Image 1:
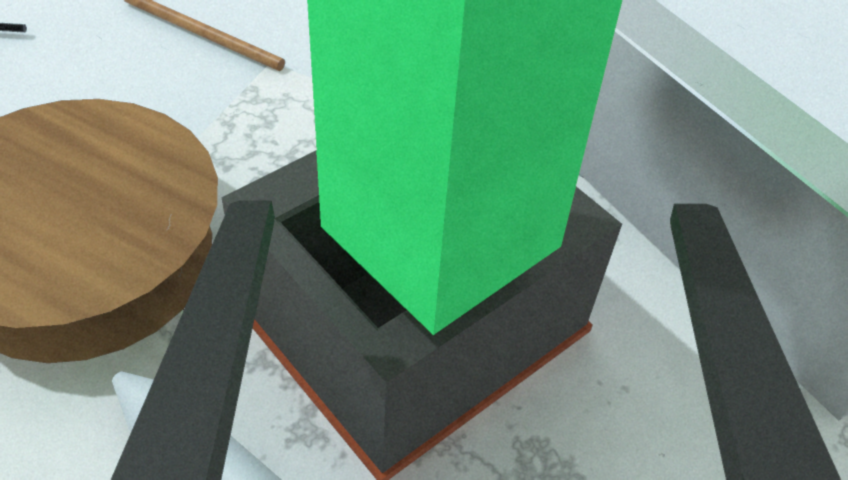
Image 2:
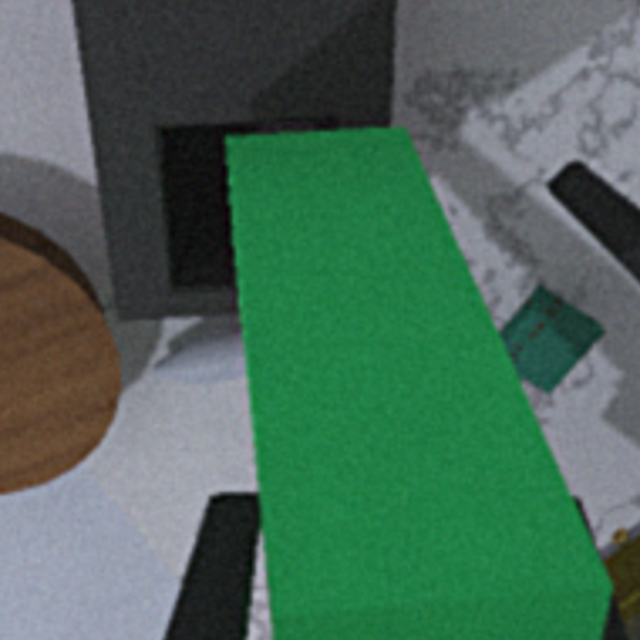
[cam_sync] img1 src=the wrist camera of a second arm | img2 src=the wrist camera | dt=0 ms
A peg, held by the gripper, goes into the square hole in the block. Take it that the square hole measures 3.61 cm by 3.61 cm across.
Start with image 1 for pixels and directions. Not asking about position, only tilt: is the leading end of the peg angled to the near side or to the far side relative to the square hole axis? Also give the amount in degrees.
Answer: 1° to the near side
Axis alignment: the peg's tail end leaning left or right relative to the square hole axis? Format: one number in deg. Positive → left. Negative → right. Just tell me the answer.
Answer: 1
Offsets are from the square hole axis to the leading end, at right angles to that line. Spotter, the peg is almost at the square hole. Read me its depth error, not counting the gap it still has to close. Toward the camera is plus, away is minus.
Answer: +8.5 mm
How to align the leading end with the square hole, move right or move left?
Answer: left
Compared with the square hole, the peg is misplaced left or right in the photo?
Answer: Right
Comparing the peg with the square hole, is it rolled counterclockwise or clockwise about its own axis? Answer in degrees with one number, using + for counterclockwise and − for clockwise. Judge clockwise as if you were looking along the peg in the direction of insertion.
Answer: 1
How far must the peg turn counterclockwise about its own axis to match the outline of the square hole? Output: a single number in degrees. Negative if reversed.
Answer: -1
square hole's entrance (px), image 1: [393, 231]
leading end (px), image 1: [440, 236]
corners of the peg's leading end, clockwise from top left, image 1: [321, 226], [447, 154], [560, 246], [433, 334]
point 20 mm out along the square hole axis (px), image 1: [395, 168]
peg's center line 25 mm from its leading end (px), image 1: [449, 147]
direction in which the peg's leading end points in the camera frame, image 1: [-0.05, 0.66, 0.75]
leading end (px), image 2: [318, 217]
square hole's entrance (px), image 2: [251, 209]
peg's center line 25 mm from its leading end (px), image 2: [332, 273]
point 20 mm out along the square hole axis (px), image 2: [259, 252]
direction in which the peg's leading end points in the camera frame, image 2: [-0.12, -0.66, 0.75]
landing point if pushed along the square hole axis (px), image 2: [312, 198]
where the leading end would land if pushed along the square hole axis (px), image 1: [437, 264]
